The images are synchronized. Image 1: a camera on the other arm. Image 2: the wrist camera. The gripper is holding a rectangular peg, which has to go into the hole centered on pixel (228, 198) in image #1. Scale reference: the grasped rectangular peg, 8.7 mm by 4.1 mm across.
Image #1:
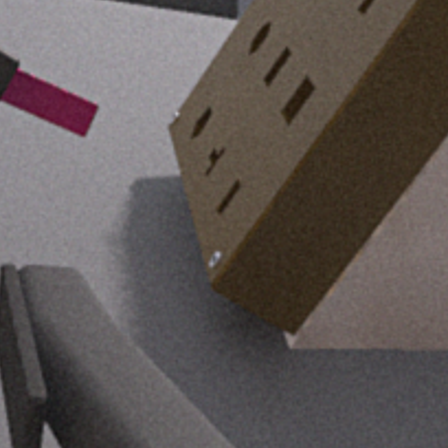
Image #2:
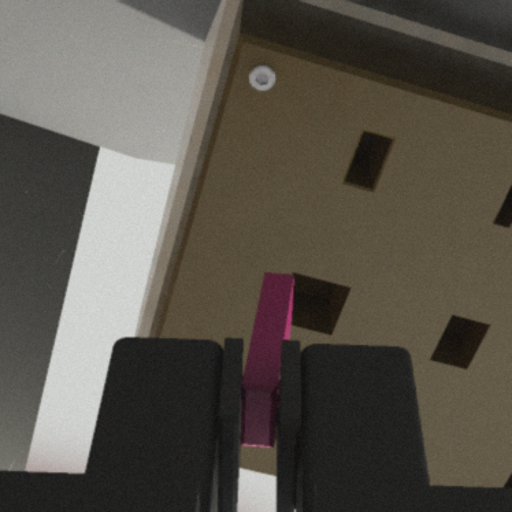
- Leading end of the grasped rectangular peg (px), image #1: (91, 121)
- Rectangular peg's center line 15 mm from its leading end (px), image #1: (36, 96)
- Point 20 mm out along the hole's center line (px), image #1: (164, 161)
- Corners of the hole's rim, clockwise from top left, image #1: (237, 179), (240, 187), (218, 217), (216, 209)
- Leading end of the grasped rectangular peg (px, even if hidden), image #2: (278, 299)
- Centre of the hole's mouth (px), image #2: (368, 161)
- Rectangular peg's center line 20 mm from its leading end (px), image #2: (265, 373)
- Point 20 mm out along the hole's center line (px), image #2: (375, 218)
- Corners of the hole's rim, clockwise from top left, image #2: (363, 131), (392, 140), (372, 190), (344, 182)
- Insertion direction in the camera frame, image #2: [0.02, -0.64, 0.77]
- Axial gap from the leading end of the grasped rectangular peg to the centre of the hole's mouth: 45.1 mm
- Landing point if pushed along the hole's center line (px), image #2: (280, 156)
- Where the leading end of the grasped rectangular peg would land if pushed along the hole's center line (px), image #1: (243, 209)
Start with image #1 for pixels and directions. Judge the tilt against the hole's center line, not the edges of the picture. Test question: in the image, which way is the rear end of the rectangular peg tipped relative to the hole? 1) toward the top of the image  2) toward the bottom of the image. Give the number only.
2
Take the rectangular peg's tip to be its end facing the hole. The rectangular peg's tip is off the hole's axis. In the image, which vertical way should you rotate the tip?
Down
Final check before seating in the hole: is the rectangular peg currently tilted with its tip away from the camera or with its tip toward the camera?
It is tilted with its tip 4° away from the camera.
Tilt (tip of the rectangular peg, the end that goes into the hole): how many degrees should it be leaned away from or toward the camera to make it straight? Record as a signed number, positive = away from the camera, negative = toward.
-4°
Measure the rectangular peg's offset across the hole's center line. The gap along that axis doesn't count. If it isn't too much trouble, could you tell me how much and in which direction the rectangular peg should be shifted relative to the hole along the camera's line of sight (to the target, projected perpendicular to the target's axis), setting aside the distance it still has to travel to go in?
15.4 mm away from the camera
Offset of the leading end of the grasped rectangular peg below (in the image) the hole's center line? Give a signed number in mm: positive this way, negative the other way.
0.5
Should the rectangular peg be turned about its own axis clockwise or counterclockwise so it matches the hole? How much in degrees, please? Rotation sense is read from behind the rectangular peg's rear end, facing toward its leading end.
15° clockwise
